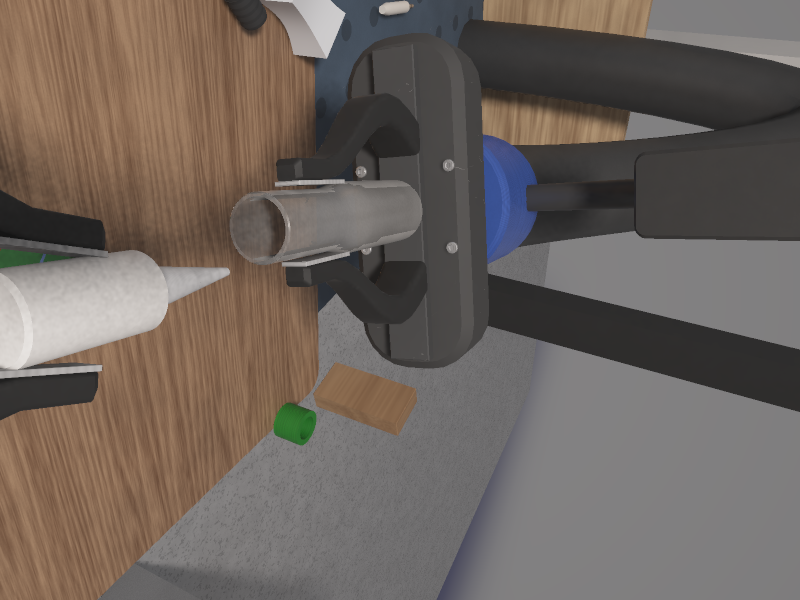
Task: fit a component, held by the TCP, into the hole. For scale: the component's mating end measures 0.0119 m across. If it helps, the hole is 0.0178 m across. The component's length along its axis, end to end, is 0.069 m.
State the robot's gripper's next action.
Move the component 10.3 mm toward the top of the picture and 13.8 mm to the near side. Then push it straight in.
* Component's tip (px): (226, 271)
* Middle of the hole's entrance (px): (258, 228)
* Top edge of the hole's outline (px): (252, 196)
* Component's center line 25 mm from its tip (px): (163, 285)
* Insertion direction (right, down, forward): [0.41, -0.17, 0.90]
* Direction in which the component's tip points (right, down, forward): [0.41, -0.17, 0.90]
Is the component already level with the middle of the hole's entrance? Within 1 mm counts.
Yes
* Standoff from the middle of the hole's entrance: 0.1 mm
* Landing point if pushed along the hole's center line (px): (226, 271)
